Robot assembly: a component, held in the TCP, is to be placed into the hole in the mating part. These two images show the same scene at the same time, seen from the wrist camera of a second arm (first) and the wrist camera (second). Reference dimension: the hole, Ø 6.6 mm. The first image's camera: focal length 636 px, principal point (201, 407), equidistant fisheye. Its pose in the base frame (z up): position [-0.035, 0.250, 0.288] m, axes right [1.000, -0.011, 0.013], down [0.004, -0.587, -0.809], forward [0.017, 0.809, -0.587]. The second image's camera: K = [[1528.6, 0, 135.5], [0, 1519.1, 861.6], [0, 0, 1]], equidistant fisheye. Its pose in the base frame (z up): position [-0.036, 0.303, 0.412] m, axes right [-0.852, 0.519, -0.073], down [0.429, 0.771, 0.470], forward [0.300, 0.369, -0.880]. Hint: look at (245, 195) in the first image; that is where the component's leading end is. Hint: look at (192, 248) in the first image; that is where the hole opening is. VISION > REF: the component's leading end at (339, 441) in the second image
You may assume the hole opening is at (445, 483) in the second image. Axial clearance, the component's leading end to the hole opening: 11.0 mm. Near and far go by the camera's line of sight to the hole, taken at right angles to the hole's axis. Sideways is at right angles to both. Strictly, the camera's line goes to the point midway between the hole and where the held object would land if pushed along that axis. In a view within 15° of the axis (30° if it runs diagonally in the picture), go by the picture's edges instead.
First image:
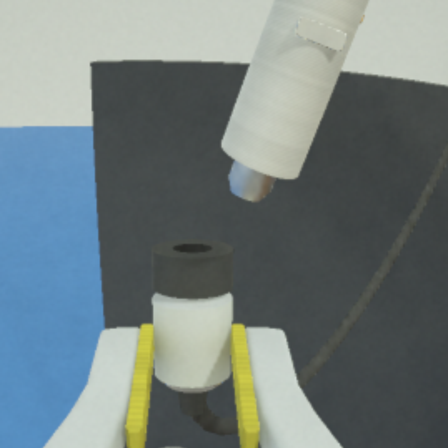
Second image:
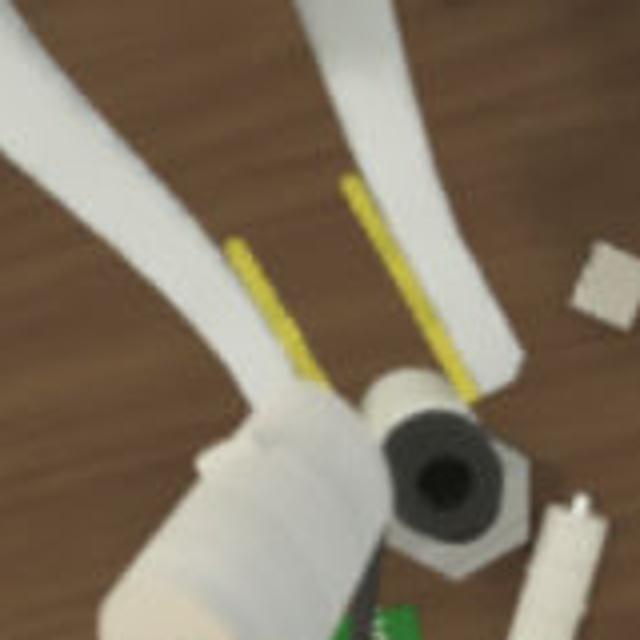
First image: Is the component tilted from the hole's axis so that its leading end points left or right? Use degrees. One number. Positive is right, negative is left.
-18

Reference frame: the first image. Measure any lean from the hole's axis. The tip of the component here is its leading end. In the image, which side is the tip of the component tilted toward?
Left

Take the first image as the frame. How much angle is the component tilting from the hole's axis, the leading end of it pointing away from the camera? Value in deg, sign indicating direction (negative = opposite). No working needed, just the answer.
+7

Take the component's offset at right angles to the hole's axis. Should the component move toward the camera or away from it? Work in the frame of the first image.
away

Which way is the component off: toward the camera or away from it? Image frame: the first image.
Toward the camera, 14.0 mm.
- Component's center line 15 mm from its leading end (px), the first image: (283, 94)
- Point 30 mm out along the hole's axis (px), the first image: (193, 63)
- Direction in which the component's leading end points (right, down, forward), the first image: [-0.31, 0.77, 0.55]
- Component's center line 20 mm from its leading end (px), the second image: (291, 518)
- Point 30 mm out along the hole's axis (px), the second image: (505, 598)
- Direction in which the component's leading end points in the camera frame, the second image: [0.32, -0.58, 0.75]
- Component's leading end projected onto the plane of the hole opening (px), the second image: (326, 407)
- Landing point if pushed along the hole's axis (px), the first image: (243, 271)

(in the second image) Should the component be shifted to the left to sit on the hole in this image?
No

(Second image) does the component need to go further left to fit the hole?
no
